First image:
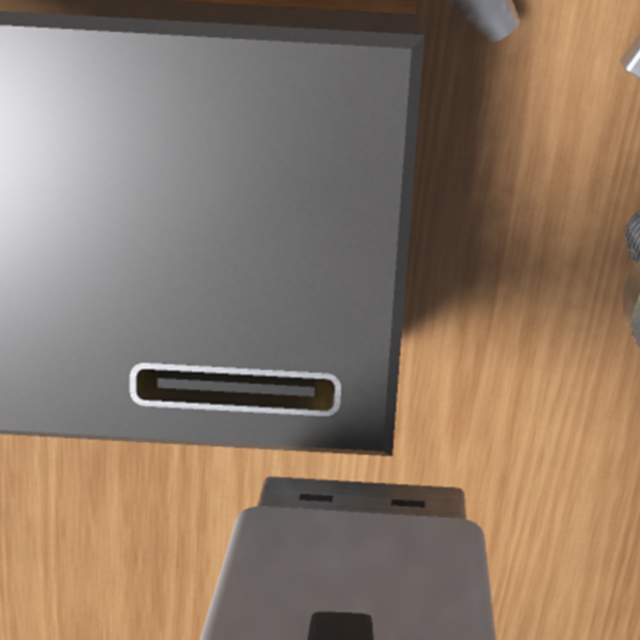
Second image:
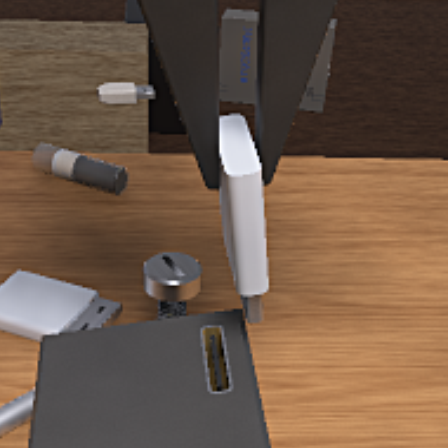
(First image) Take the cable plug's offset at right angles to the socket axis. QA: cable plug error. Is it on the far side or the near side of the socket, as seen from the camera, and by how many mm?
Far side, 11.4 mm

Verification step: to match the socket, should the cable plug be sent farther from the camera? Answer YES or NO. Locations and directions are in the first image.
NO

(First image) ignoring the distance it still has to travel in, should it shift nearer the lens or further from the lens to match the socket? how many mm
nearer the lens, 11.4 mm

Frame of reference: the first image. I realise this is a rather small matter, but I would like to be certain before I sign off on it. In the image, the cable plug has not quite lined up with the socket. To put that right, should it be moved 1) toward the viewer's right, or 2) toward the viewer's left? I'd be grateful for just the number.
2

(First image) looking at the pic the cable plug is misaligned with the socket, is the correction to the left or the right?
to the left

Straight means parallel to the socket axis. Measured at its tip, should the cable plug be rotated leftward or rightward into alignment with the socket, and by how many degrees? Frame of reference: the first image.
Leftward, 3°

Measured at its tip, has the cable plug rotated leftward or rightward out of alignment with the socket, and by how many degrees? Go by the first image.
Rightward, 3°
